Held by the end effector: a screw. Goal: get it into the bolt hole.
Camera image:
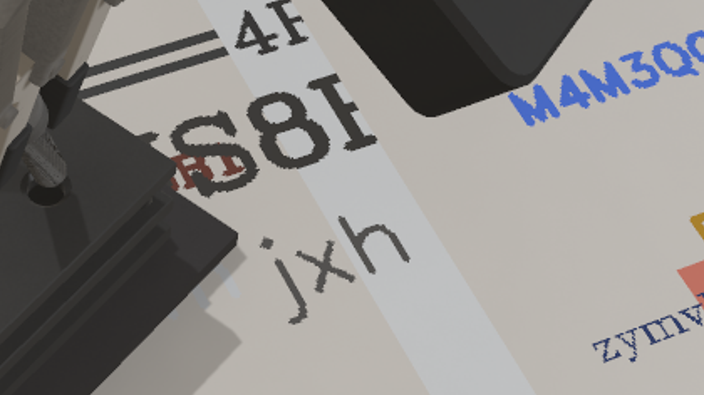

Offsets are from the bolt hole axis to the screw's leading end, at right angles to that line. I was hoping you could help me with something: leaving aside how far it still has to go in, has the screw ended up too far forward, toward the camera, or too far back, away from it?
back
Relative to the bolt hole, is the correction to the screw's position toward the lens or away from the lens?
Toward the lens
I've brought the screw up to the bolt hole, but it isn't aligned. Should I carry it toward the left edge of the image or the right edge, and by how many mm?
The left edge, 0.9 mm
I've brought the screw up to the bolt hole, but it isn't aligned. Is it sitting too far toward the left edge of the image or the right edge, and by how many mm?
The right edge, 0.9 mm
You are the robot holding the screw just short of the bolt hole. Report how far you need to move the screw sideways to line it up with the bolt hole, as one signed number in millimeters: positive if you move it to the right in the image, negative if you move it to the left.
-0.9 mm
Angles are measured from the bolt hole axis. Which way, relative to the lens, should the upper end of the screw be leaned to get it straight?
Away from the lens
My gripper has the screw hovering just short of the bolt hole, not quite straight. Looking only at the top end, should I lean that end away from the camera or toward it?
Away from the camera.
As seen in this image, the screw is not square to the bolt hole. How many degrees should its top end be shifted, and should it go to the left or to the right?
11 degrees, to the right
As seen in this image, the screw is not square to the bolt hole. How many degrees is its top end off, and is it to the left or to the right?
11 degrees, to the left
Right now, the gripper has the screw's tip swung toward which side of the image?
Right
